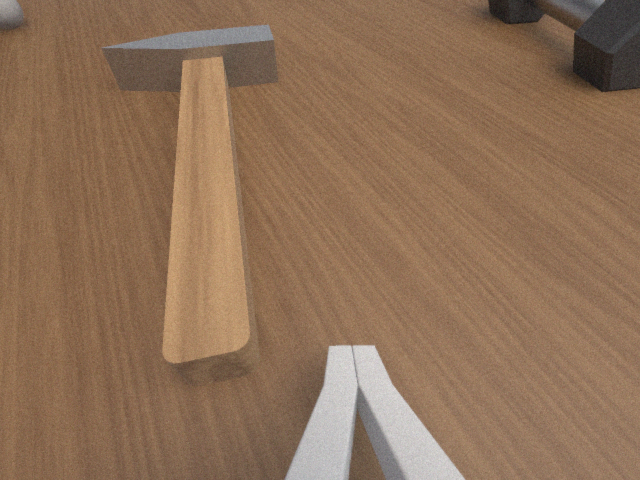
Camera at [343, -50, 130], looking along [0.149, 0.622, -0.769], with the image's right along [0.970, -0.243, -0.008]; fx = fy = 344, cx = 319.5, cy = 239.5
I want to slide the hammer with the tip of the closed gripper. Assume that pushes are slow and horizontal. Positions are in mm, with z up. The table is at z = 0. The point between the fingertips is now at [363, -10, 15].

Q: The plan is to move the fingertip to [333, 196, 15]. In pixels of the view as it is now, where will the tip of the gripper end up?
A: [221, 85]

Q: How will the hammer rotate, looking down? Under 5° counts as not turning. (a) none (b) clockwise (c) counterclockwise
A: b

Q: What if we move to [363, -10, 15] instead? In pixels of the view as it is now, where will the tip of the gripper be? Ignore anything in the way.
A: [350, 358]

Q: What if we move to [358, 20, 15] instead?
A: [315, 289]

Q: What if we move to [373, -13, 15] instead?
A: [381, 361]
